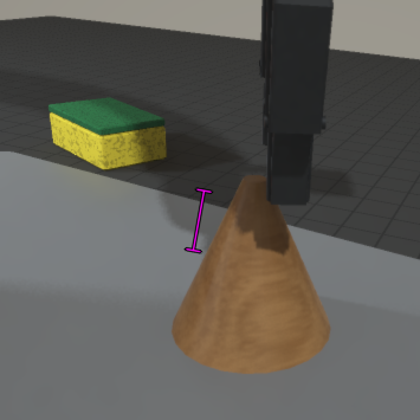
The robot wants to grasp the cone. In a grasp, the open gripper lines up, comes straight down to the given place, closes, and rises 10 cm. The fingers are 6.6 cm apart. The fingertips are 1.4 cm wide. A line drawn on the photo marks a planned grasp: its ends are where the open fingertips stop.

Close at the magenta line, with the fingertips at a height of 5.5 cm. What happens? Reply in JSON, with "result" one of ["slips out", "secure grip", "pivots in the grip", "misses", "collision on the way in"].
{"result": "misses"}
